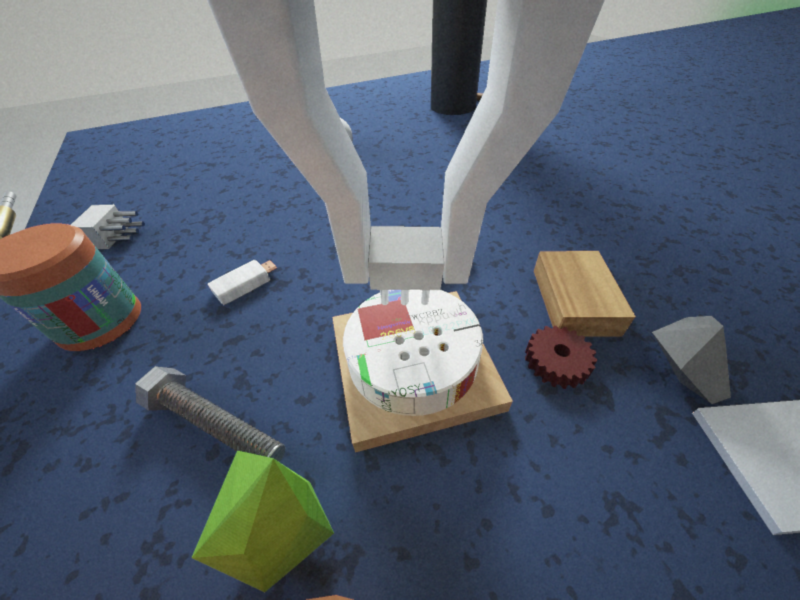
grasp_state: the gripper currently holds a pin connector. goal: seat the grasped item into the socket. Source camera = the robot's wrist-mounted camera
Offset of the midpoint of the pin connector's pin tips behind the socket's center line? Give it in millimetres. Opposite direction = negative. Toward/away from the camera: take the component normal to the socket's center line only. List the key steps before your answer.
Tip at (404, 293), socket at (421, 343)
Gap along the axis ≈ 11.7 mm
Pushed straight in, it lands at (405, 312)
Its miss has a component of 30.6 px away from the viewer
Scale that way ≈ 1.87 px/mm
Offset = 30.6 / 1.87 = 16.4 mm
=> 16.4
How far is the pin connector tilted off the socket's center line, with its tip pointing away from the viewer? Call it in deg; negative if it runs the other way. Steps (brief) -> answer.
Tip at (404, 293)
20 mm back along its center line: (405, 262)
If it were straight, that would be at (403, 255)
The difference has a component of 6.2 px toward the viewer
At about 1.77 px/mm, that's 6.2 / 1.77 = 3.5 mm
Its top leans asin(3.5 / 20) = 10° that way, so its tip points away from the viewer
=> 10
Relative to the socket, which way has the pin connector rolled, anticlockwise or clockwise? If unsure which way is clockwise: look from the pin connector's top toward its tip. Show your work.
Across its tip, its midline runs from (382, 293) to (427, 294)
Matched to the socket, that would run from (382, 298) to (426, 289)
So it's rolled about 15° clockwise
=> clockwise
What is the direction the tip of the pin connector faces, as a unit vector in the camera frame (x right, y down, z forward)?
[-0.02, 0.56, 0.83]
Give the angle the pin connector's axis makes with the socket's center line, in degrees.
10 deg
